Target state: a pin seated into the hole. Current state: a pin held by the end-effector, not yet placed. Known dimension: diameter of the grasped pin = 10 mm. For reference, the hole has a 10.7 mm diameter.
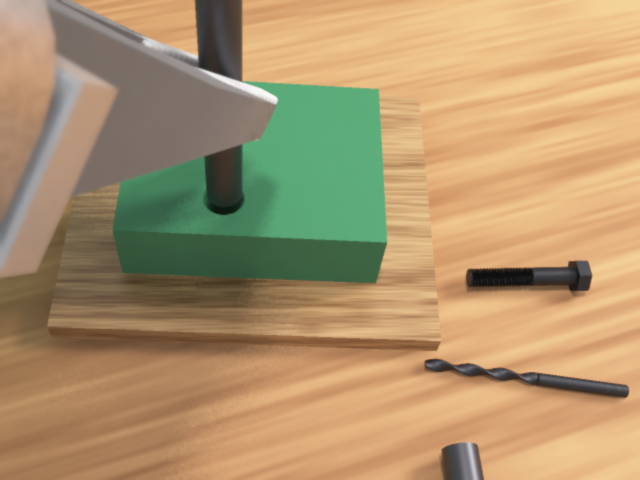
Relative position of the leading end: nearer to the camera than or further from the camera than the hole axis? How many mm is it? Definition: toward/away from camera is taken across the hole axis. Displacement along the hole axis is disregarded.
Further, 0.1 mm
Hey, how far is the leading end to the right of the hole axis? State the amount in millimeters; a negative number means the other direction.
0.2
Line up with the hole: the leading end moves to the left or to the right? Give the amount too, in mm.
Left, 0.2 mm
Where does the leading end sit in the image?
(224,192)
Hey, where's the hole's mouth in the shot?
(223,198)
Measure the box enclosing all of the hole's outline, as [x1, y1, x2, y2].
[204, 183, 242, 213]
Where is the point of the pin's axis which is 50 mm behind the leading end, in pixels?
(220,60)
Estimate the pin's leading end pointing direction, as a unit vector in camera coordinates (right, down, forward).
[-0.08, 0.55, 0.83]
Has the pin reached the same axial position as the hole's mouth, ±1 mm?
No
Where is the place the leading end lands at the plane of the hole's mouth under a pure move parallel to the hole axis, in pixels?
(224,198)
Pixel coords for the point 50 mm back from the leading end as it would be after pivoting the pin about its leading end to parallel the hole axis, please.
(221,61)
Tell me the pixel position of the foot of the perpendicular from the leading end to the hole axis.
(223,192)
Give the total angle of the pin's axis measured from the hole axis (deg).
0°
